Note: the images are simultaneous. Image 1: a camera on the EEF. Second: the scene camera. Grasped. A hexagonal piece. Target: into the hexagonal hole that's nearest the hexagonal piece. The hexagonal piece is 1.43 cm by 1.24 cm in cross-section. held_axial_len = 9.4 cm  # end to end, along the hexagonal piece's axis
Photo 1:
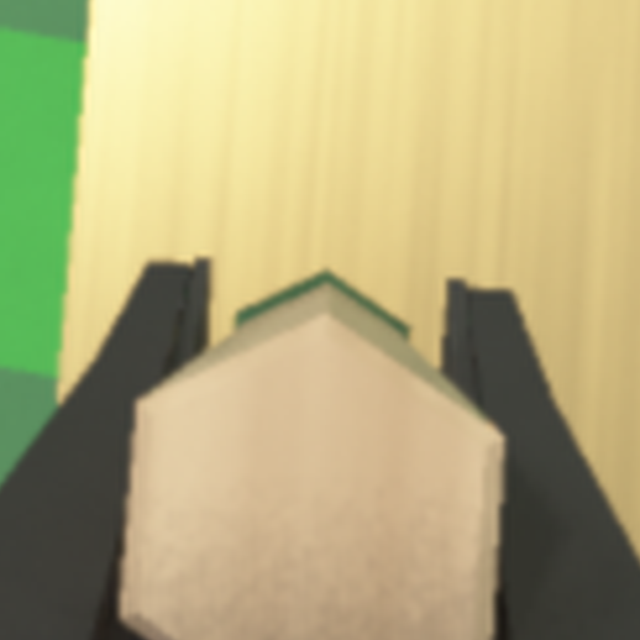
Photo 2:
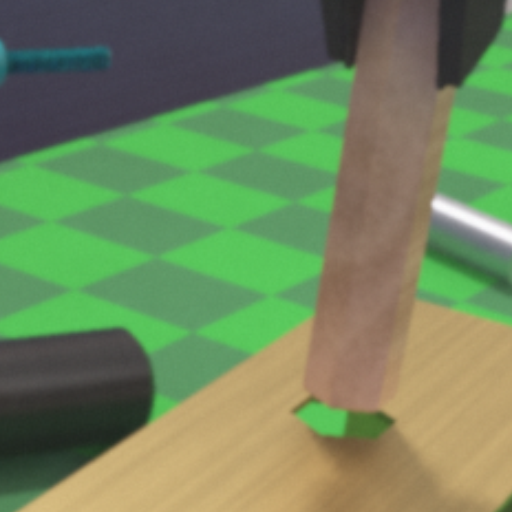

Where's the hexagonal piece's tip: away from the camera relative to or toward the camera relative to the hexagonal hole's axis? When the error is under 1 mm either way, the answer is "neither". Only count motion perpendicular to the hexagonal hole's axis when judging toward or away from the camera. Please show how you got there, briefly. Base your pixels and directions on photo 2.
Tip at (348, 395), hexagonal hole at (343, 416)
Gap along the axis ≈ 3.6 mm
Pushed straight in, it lands at (344, 416)
Its miss has a component of 0.2 px toward the camera
Scale that way ≈ 2.68 px/mm
Offset = 0.2 / 2.68 = 0.1 mm
Answer: neither
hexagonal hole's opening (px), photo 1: (319, 370)
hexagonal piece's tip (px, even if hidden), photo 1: (322, 373)
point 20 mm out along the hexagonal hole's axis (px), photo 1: (317, 385)
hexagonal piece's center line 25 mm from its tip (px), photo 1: (320, 394)
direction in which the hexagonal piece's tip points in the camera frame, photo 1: [0.09, 0.14, 0.99]
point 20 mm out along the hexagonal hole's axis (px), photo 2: (365, 293)
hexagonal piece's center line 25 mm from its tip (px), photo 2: (376, 238)
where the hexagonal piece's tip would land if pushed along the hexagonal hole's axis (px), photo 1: (322, 371)
